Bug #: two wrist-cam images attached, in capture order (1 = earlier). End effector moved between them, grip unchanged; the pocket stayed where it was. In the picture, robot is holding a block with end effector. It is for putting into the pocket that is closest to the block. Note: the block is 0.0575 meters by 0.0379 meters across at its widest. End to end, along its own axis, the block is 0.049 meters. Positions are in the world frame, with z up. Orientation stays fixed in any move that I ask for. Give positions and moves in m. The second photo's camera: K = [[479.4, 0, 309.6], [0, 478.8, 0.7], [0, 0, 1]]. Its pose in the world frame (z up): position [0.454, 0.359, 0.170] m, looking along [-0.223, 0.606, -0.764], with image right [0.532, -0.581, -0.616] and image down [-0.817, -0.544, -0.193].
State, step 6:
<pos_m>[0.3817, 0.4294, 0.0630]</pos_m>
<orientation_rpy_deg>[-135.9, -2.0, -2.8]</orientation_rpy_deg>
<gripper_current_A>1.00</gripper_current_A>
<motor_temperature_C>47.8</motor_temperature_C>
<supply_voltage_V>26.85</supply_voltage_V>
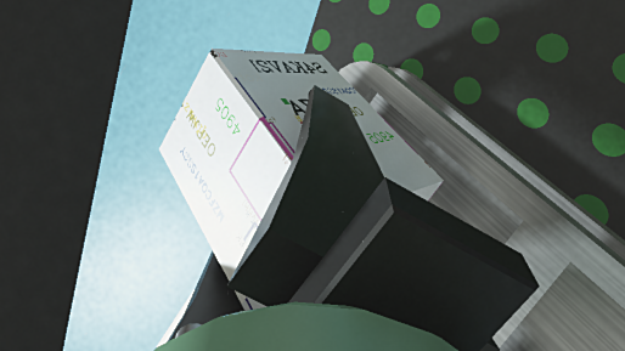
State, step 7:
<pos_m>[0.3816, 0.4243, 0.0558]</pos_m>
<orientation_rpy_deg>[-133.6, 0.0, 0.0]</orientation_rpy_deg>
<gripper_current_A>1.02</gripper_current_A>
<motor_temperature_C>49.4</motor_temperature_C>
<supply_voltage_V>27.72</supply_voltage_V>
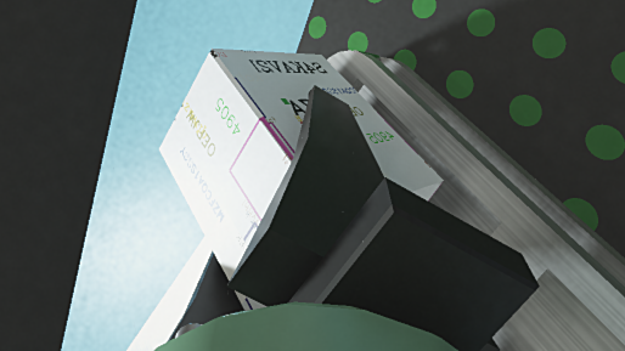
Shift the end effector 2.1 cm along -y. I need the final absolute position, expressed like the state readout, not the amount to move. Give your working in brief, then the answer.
Now at [0.3816, 0.4243, 0.0558]
Move by [0.0000, -0.0210, 0.0000]
x: 0.3816 + 0.0000 = 0.3816
y: 0.4243 - 0.0210 = 0.4033
z: 0.0558 + 0.0000 = 0.0558
Final answer: [0.3816, 0.4033, 0.0558]

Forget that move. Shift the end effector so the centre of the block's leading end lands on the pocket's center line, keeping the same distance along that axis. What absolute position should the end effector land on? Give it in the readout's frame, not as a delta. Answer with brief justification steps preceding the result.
Now at [0.3816, 0.4243, 0.0558]
Move by [-0.0007, -0.0148, 0.0000]
x: 0.3816 - 0.0007 = 0.3809
y: 0.4243 - 0.0148 = 0.4095
z: 0.0558 + 0.0000 = 0.0558
Final answer: [0.3809, 0.4095, 0.0558]

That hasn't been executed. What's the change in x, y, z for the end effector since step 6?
[-0.0001, -0.0051, -0.0072]

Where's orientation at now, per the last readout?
[-133.6, 0.0, 0.0]
